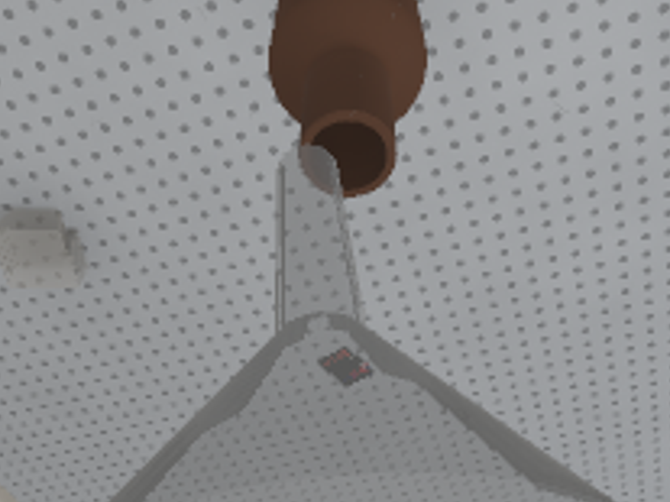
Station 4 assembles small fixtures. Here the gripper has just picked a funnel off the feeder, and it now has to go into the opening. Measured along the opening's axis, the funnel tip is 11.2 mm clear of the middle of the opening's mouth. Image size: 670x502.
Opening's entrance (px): (347,156)
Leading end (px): (307,169)
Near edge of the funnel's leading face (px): (307,144)
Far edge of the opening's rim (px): (345,190)
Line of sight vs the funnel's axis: 37°
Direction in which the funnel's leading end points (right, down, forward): [-0.07, -0.74, 0.67]
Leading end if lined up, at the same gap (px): (347,189)
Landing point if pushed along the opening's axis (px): (309,138)
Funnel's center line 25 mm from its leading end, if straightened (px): (300,259)

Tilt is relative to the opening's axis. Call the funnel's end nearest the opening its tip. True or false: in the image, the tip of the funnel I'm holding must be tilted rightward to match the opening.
True

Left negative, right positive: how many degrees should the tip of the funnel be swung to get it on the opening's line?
5°

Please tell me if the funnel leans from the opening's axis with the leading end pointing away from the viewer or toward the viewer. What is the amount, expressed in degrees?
5° toward

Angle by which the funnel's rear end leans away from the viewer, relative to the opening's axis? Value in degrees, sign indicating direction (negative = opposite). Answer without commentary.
5

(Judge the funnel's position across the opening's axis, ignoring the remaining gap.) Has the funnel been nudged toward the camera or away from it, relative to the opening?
Toward it

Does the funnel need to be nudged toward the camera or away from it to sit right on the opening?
Away from it

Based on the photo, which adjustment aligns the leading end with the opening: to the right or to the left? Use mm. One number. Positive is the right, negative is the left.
7.2

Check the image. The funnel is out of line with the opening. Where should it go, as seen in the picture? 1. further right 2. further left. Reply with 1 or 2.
1
